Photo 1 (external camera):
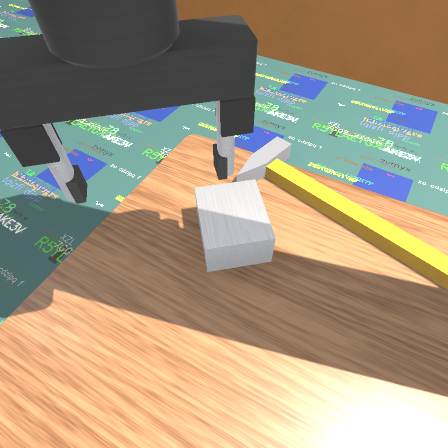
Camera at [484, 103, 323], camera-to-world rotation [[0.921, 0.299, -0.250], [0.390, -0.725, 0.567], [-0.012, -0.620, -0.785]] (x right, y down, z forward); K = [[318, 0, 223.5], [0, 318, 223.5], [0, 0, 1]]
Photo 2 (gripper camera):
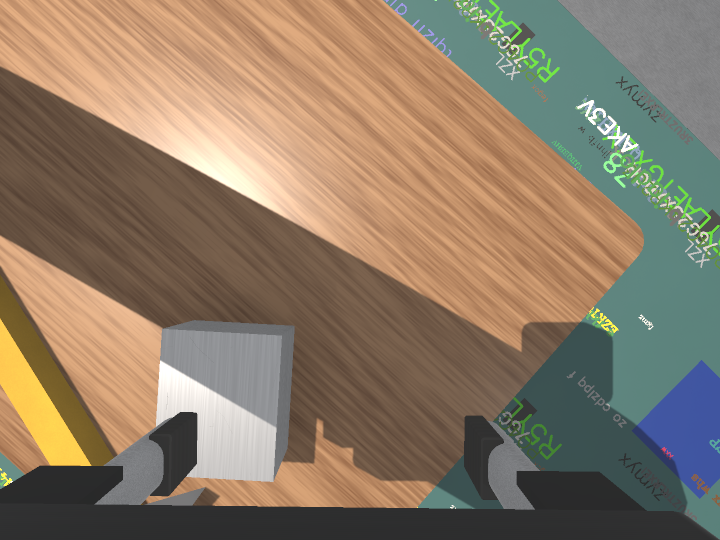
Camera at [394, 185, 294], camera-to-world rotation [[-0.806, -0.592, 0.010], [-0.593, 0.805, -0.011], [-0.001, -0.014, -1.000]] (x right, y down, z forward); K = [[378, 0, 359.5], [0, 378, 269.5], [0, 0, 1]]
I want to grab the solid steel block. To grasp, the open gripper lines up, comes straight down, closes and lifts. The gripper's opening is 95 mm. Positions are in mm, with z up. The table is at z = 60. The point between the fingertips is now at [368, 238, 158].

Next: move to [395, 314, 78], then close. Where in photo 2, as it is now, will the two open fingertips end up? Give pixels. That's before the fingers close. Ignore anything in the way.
[140, 457] and [307, 459]

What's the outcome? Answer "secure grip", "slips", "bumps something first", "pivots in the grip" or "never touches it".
pivots in the grip
